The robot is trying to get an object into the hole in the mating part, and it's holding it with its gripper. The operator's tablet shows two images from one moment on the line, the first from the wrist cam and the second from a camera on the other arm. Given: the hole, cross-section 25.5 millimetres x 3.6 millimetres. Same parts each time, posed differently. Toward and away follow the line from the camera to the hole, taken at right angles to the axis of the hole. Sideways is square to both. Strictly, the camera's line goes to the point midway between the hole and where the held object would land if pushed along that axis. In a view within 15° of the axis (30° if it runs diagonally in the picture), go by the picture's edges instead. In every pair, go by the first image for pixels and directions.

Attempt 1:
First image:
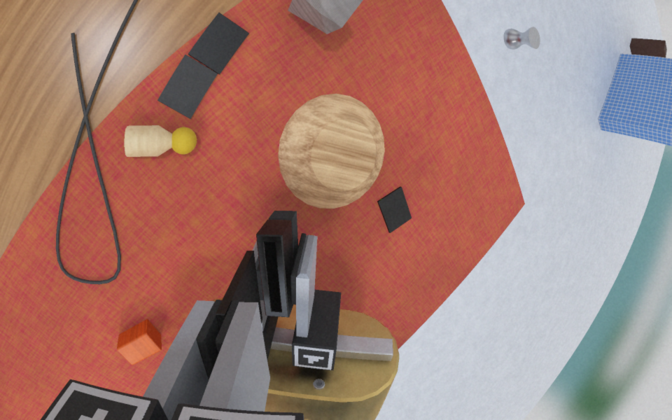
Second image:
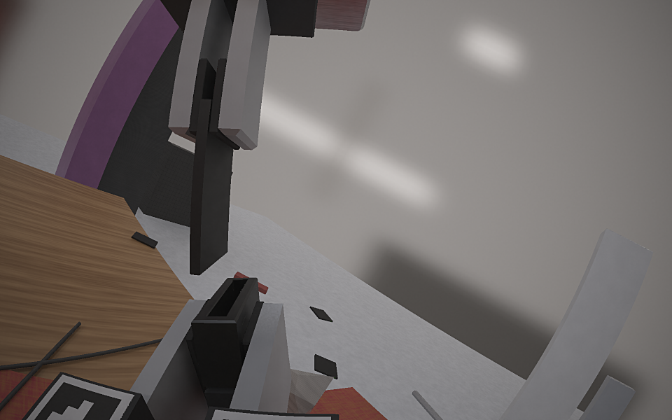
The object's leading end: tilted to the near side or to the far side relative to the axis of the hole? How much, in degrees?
Far side, 3.3°
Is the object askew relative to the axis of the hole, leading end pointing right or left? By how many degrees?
Left, 5.1°
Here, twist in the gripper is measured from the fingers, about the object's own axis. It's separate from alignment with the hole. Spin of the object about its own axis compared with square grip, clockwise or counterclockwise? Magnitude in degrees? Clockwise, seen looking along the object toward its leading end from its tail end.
0.0°
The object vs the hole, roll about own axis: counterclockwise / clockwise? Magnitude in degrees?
Counterclockwise, 0.1°
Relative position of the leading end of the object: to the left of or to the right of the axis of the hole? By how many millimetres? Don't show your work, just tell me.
Left, 3.9 mm
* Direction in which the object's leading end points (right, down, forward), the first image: [-0.03, -0.30, 0.95]

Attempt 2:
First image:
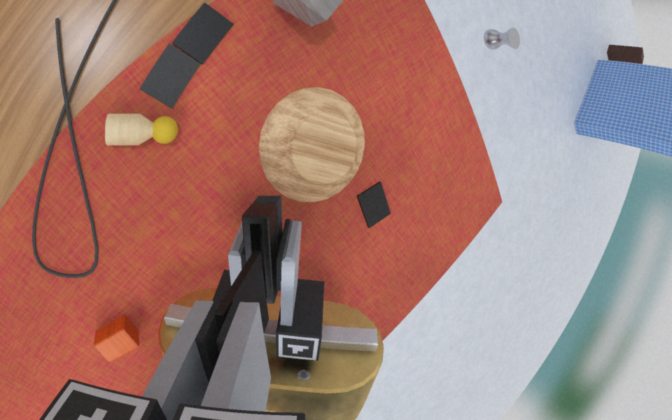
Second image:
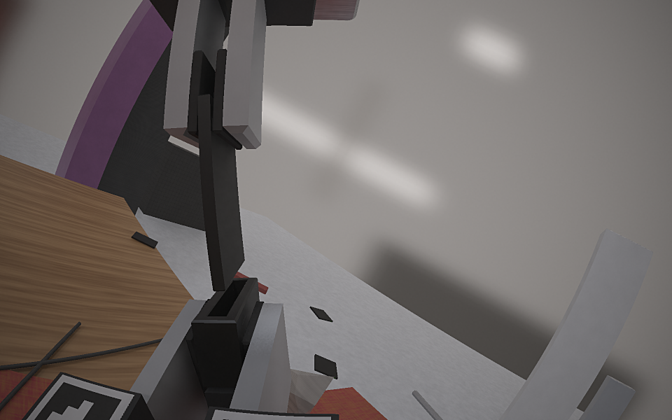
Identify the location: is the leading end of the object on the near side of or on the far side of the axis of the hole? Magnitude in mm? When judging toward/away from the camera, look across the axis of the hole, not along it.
Far side, 3.7 mm
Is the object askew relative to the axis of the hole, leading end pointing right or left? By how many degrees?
Right, 2.1°
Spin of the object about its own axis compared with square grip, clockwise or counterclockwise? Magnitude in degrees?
0.0°
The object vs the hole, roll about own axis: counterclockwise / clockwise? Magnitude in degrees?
Counterclockwise, 1.7°
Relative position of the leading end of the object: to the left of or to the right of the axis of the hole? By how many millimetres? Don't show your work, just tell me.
Right, 3.9 mm
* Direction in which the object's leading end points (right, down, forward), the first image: [0.04, -0.29, 0.95]

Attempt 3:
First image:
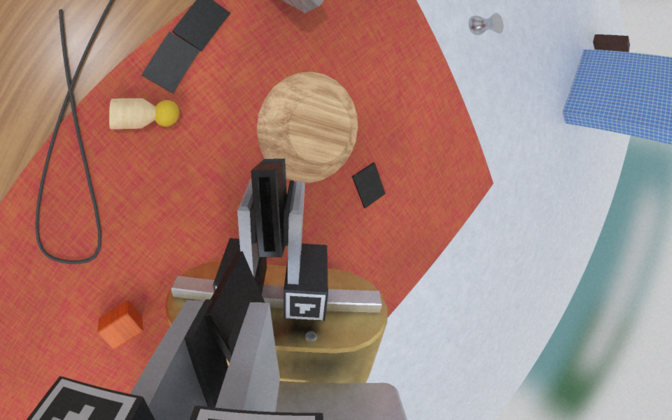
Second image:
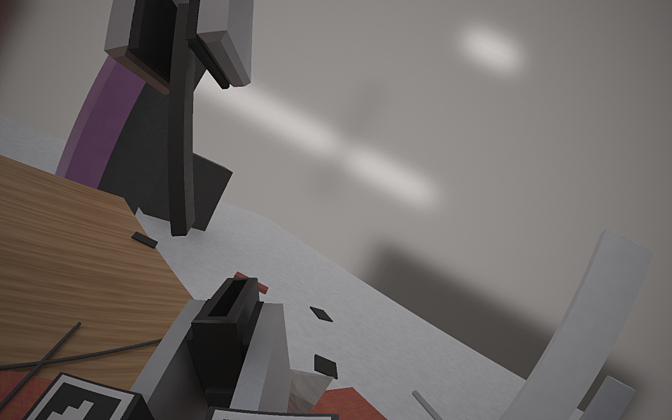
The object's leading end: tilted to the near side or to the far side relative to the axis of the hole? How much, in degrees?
0.0°
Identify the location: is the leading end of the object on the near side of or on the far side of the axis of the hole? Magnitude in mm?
Far side, 16.1 mm
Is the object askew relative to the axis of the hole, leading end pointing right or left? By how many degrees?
0.0°
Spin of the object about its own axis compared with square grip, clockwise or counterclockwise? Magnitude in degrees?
Counterclockwise, 15.6°
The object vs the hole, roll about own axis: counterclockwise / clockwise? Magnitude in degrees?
Counterclockwise, 15.6°
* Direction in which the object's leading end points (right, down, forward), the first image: [-0.03, -0.30, 0.95]
